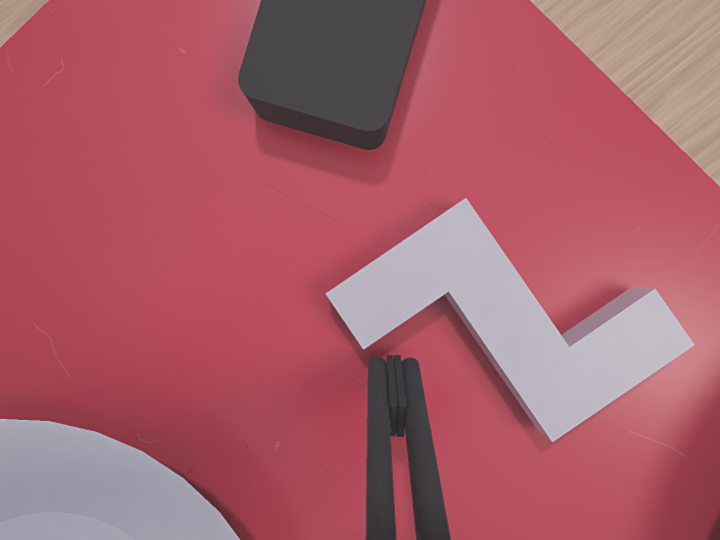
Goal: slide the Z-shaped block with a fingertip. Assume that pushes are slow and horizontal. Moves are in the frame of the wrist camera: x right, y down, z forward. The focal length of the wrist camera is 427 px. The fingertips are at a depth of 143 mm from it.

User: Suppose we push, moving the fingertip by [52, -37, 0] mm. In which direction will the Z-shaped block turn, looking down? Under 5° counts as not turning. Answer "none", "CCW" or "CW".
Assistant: CW
